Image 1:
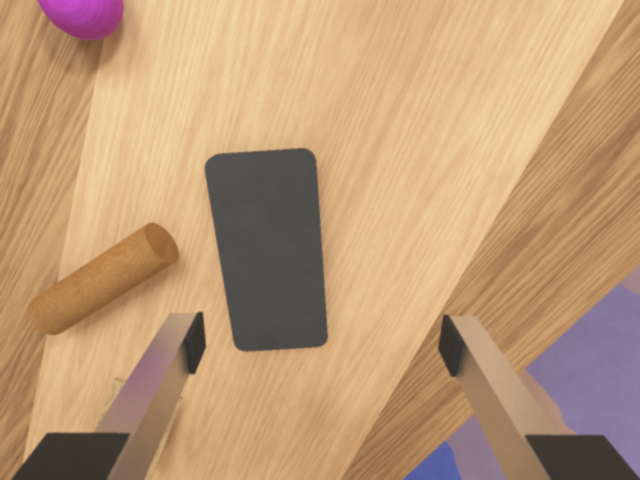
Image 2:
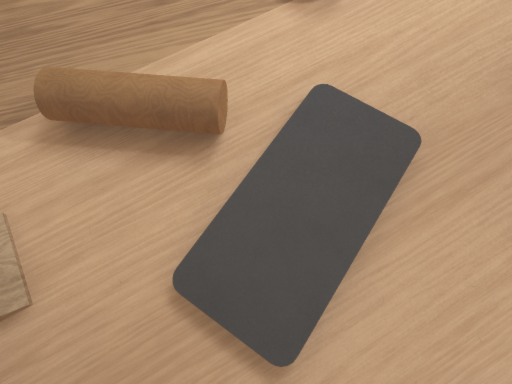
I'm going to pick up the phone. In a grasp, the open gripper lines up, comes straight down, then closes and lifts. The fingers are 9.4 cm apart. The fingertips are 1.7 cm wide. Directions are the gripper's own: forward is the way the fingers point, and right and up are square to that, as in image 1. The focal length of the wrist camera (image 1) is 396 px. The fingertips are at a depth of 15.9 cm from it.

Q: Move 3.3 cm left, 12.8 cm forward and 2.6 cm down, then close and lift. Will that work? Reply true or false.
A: true
